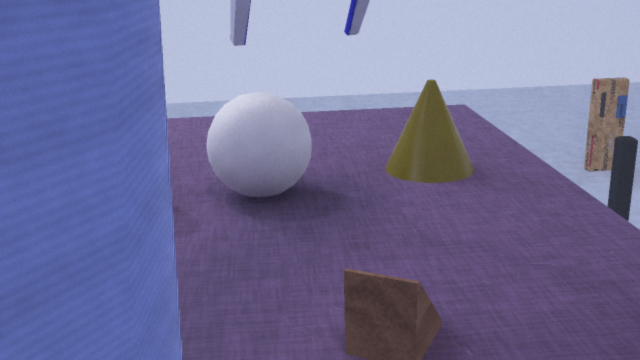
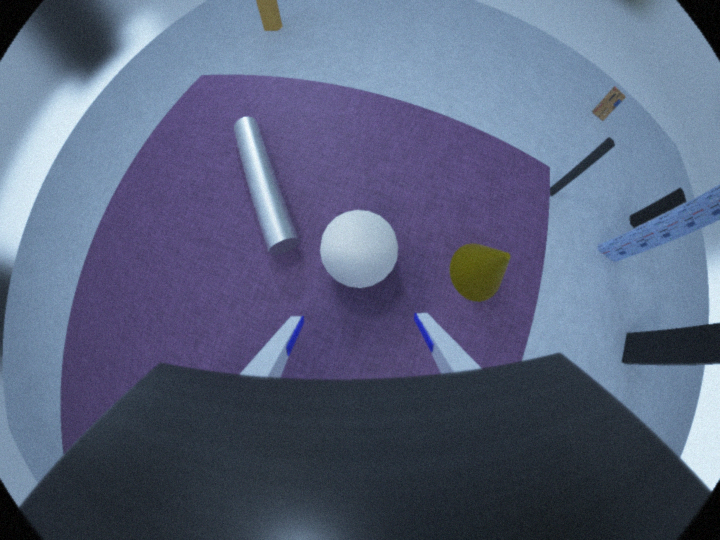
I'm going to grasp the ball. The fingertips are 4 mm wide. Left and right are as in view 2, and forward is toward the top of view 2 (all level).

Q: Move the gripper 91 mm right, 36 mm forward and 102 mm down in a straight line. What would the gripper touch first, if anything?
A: The cone
